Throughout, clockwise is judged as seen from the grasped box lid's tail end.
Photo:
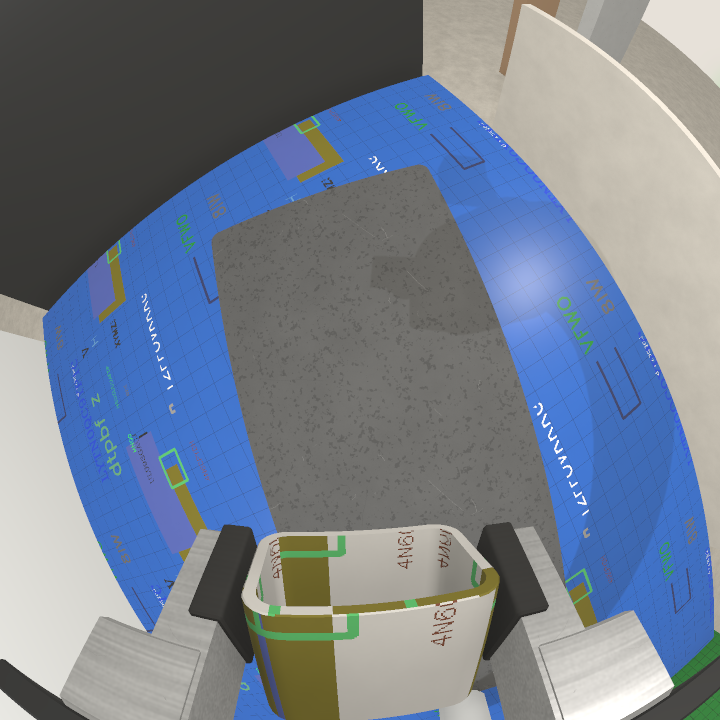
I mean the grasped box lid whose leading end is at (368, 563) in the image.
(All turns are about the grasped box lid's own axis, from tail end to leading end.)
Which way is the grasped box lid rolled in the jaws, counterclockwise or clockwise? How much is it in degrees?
6.4° clockwise
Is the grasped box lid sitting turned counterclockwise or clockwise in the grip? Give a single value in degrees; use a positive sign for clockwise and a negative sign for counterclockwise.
6.4
